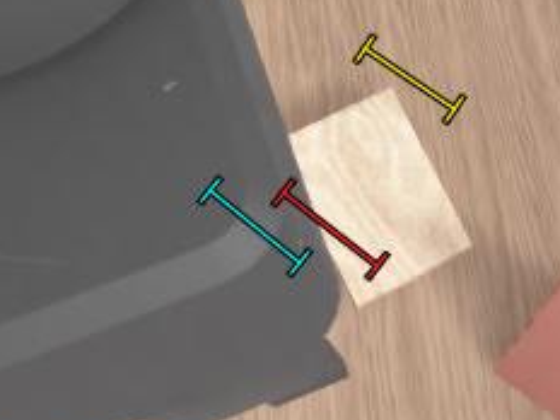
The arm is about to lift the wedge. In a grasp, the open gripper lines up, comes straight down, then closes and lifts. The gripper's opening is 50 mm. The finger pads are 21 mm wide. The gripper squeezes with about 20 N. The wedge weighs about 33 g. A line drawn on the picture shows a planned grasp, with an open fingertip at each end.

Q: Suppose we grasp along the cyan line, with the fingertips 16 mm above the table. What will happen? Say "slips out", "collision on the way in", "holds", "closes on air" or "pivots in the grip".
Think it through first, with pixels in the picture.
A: Open fingertips: (210, 190) and (299, 262)
Way in: clear.
Between the pads: nothing. They close 5 mm to the side of it.
Answer: closes on air
